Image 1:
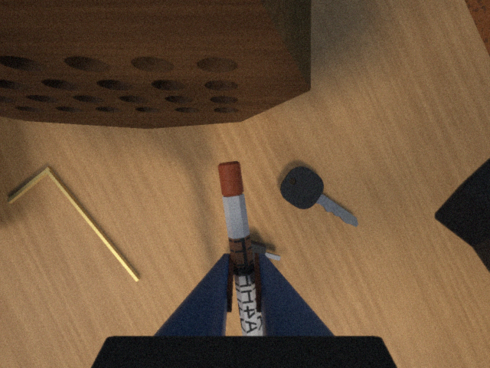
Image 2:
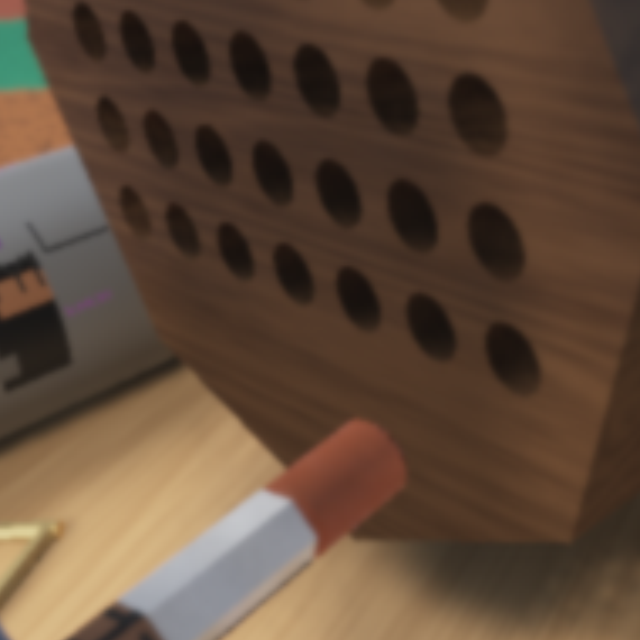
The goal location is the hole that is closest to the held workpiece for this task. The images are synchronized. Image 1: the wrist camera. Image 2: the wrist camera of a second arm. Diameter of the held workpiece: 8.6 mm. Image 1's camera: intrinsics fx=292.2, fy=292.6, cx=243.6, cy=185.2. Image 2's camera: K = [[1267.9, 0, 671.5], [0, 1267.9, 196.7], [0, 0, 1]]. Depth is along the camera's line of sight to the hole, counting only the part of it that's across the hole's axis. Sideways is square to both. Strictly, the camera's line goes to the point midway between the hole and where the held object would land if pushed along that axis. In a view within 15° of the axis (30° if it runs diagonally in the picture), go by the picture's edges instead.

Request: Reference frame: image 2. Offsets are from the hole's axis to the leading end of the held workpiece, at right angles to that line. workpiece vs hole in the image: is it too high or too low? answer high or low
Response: low
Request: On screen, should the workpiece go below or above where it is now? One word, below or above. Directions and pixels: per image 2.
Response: above
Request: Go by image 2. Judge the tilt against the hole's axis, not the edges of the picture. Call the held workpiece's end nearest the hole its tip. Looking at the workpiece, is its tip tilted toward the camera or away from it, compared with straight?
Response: away
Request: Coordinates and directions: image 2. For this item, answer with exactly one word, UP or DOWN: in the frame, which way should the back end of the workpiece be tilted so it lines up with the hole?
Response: UP
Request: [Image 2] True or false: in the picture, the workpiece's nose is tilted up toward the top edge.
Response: True
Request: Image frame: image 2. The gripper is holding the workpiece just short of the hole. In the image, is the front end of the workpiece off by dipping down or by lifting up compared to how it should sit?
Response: up
